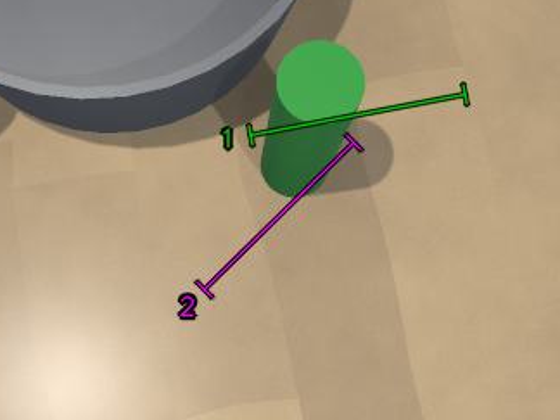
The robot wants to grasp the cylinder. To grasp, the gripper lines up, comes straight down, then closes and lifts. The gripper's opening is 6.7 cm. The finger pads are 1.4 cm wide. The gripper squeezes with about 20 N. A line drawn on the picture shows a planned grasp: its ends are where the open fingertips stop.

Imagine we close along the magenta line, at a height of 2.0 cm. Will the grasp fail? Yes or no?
Yes
